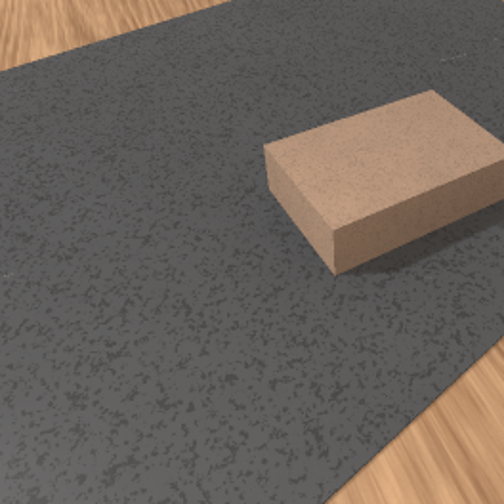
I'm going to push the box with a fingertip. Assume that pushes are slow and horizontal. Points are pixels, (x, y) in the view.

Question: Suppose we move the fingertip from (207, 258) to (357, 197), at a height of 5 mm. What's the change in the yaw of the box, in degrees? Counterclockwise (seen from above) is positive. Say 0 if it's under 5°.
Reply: 0
